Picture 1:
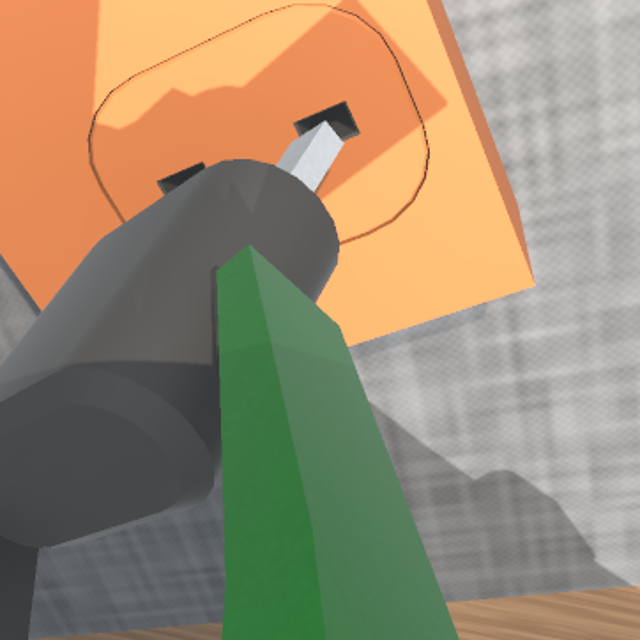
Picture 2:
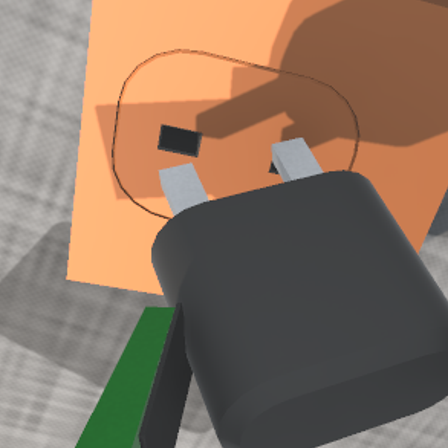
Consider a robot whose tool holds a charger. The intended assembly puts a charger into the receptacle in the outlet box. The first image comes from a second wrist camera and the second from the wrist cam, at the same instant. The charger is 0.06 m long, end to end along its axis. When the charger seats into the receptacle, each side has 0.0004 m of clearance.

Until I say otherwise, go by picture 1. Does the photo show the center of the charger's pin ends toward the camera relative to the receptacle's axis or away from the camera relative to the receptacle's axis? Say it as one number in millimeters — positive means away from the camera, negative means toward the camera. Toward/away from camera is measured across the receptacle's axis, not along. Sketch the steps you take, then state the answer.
Picture 1: leading end at [262, 176], receptacle at [255, 158]
Picture 2: leading end at [232, 160], receptacle at [236, 153]
Let g be the gap along the axis, d the offset away from picture 1's camera, and s the offset to the right in picture 1
s ≈ 1.3 mm
In picture 1 it looks 2.3 mm out along the axis: 0.48 g + 0.88 d - 0.01 s = 2.3
In picture 2 it looks 1.3 mm out along the axis: 0.5 g - 0.63 d - 0.59 s = 1.3
Solving: g = 4.4 mm, d = 0.2 mm
Answer: 0.2
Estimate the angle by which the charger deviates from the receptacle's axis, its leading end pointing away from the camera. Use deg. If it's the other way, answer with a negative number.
-7
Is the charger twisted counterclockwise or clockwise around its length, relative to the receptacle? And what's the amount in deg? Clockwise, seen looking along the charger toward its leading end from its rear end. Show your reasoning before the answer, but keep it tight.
Across its leading end, its midline runs from [253, 165] to [271, 186]
Matched to the receptacle, that would run from [256, 164] to [268, 188]
So it's rolled about 17° counterclockwise
Answer: counterclockwise, 17°
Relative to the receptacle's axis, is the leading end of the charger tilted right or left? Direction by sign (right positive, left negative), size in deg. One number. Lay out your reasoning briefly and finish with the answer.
Leading end at [262, 176]
50 mm back along its center line: [98, 418]
If it were straight, that would be at [236, 411]
The difference has a component of 139.2 px left
At about 8.98 px/mm, that's 139.2 / 8.98 = 15.5 mm
Its rear end leans asin(15.5 / 50) = 18° that way, so its leading end points right
Answer: 18
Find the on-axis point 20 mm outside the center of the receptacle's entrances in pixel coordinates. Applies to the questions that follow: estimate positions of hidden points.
[245, 234]
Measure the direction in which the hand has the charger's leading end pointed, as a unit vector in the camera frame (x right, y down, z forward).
[0.44, -0.69, 0.58]
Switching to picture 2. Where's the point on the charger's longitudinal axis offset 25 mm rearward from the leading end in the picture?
[276, 247]
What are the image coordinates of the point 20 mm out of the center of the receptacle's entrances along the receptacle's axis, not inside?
[236, 211]
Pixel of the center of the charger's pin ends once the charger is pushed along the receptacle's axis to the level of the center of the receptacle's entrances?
[232, 148]
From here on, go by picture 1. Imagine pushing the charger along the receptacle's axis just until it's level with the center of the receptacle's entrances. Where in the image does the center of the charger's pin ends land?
[264, 160]
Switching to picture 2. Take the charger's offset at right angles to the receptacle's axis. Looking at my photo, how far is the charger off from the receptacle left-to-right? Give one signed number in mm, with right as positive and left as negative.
-0.8 mm
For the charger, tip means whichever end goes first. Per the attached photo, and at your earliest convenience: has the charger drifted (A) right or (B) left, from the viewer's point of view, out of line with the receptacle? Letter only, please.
B
